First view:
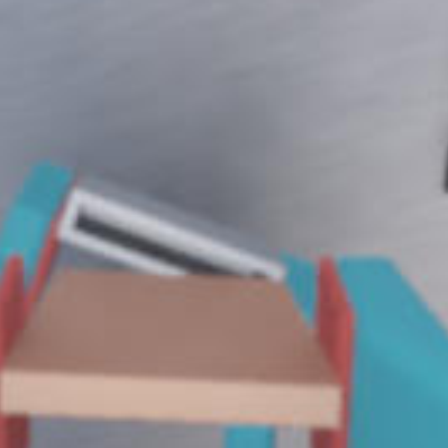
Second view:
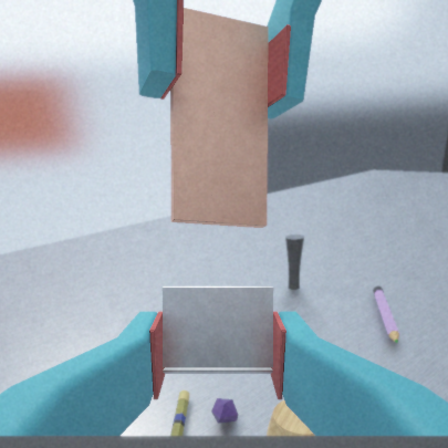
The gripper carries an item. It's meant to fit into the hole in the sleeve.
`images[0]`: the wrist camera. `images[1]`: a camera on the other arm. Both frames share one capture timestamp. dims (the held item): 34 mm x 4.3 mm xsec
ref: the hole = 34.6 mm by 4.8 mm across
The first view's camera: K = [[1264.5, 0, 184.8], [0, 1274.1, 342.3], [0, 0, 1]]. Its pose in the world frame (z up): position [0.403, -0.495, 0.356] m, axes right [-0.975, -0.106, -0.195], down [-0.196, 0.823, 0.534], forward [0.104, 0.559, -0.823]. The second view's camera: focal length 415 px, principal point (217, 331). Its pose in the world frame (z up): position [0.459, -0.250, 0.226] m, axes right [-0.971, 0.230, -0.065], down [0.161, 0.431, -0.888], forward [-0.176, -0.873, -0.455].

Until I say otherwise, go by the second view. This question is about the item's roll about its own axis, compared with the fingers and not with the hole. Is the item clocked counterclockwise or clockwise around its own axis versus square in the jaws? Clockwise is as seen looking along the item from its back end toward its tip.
Clockwise
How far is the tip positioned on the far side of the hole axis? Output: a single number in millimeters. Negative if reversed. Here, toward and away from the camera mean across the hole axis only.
-2.4
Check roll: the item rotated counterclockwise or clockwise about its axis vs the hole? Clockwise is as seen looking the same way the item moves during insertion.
Counterclockwise
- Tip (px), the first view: (171, 288)
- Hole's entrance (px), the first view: (171, 252)
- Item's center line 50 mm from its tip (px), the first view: (170, 358)
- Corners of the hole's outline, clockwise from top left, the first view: (80, 202), (271, 275), (261, 301), (70, 229)
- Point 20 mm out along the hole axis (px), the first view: (171, 269)
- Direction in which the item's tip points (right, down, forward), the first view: [-0.01, -0.20, 0.98]
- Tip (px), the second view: (220, 224)
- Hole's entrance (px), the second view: (217, 287)
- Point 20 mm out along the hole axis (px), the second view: (217, 230)
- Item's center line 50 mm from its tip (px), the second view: (220, 77)
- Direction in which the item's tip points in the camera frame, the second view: [0.00, 1.00, 0.06]
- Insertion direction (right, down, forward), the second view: [0.00, 1.00, 0.05]
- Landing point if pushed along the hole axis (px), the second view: (220, 286)
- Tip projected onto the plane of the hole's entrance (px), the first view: (171, 267)
